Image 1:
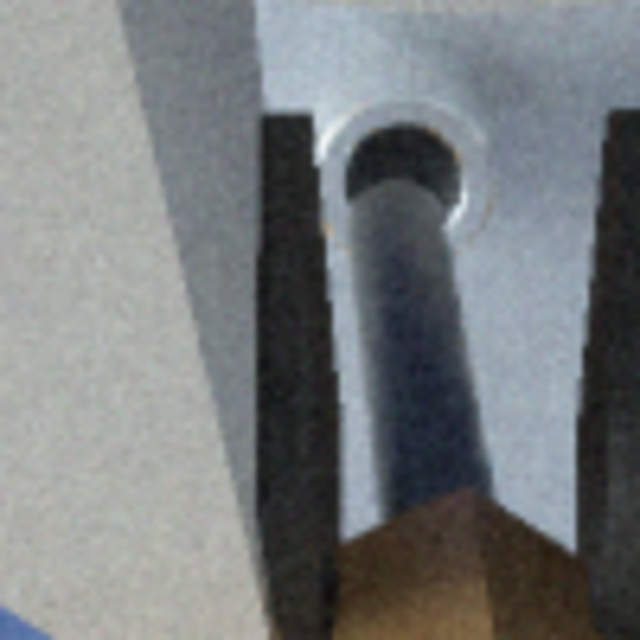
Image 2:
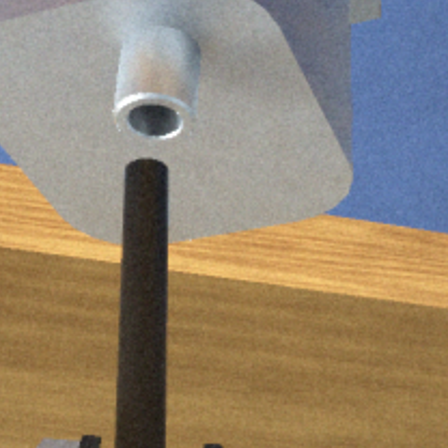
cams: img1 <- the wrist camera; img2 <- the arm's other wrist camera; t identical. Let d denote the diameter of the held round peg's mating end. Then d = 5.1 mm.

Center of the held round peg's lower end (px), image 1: [395, 228]
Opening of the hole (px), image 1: [403, 184]
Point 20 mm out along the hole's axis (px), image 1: [398, 314]
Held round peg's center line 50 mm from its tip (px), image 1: [455, 625]
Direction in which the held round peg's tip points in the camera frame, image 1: [-0.04, -0.45, 0.89]
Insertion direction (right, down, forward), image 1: [0.02, -0.46, 0.89]
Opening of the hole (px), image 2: [154, 121]
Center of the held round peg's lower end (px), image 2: [146, 171]
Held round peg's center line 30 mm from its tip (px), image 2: [140, 414]
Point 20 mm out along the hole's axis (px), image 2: [140, 268]
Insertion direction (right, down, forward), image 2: [0.04, -0.80, 0.60]
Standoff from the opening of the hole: 7.2 mm
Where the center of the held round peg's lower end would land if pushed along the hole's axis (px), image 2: [151, 121]
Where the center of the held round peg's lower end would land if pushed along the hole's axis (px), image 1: [397, 184]
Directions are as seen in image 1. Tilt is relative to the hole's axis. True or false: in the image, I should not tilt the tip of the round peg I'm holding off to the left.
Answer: True
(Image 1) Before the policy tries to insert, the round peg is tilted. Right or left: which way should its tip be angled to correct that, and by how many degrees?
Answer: Right, 4 degrees
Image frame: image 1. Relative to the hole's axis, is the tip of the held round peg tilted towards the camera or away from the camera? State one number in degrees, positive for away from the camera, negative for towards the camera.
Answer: 1
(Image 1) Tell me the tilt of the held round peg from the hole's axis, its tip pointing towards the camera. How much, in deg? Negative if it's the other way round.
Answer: -1
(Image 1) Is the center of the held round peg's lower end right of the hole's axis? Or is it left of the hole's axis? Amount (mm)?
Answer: Left, 0.3 mm
